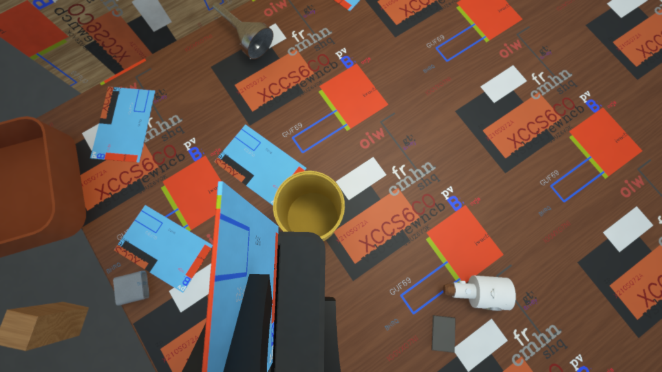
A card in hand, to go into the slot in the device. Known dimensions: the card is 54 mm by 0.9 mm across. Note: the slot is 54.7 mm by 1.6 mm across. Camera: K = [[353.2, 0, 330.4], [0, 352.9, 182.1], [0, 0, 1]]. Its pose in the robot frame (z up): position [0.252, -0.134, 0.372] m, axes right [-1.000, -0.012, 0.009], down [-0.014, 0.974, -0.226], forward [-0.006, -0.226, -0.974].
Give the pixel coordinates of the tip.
[274, 291]

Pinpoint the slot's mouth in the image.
[275, 311]

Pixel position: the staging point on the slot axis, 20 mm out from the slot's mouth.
[267, 318]

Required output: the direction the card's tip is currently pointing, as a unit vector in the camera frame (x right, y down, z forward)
[-0.02, 0.22, 0.97]

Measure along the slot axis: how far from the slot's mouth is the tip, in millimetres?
Unclear when looking along the axis: about 1 to 17 mm. A side view would settle it.

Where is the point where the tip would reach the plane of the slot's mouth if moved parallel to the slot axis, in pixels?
[275, 291]

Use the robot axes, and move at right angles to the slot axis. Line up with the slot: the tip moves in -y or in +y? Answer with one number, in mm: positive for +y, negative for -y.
8.0

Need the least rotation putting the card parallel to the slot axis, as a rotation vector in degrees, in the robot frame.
[0, 0, 0]

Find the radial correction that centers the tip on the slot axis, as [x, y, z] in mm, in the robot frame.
[-0.1, 8.0, 0.0]

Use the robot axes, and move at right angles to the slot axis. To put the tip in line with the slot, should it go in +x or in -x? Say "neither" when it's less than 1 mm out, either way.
neither

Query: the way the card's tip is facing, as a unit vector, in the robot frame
[0.01, 0.00, -1.00]

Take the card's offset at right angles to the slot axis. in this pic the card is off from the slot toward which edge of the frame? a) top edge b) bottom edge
a

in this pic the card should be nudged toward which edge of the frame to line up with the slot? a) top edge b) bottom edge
b
